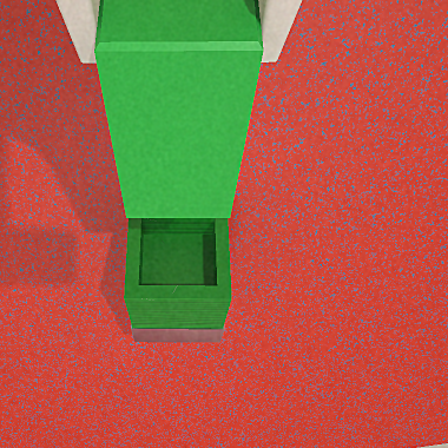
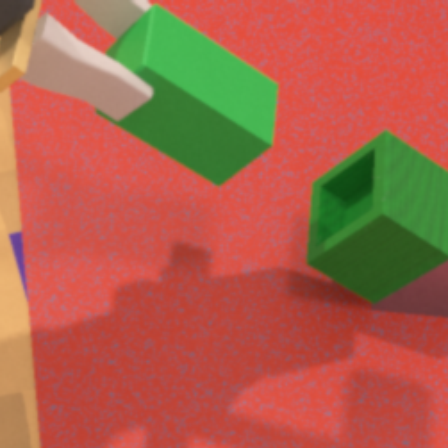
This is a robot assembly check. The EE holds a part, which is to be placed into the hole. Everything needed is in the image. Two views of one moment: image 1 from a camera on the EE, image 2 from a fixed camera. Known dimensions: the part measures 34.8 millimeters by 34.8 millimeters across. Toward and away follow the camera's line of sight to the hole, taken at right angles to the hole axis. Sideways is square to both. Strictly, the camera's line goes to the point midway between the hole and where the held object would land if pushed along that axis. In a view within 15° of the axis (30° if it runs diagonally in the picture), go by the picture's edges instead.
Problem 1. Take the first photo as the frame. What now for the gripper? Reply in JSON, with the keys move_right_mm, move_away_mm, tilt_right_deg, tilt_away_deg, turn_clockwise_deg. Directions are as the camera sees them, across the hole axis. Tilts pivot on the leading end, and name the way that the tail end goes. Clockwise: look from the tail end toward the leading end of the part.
{"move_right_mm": 0.0, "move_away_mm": 0.0, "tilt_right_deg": 0, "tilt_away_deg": 0, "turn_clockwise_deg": 0}
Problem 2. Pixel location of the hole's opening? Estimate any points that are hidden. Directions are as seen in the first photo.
(177, 250)
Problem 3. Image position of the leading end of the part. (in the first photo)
(178, 177)
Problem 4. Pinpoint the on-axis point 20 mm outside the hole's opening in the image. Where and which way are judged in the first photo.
(178, 228)
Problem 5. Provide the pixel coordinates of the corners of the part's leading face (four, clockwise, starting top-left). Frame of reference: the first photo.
(134, 141), (222, 141), (225, 216), (130, 216)
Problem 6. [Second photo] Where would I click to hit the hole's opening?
(345, 197)
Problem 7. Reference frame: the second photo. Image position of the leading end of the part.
(250, 137)
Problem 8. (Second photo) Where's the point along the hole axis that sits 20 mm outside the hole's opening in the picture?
(311, 175)
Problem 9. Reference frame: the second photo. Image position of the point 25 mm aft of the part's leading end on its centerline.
(204, 108)
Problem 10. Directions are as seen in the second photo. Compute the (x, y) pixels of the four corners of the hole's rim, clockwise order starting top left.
(320, 186), (375, 147), (372, 209), (316, 246)
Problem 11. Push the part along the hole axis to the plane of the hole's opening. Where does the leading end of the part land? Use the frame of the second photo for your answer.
(345, 197)
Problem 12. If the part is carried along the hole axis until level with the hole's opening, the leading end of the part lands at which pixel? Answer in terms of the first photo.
(177, 250)
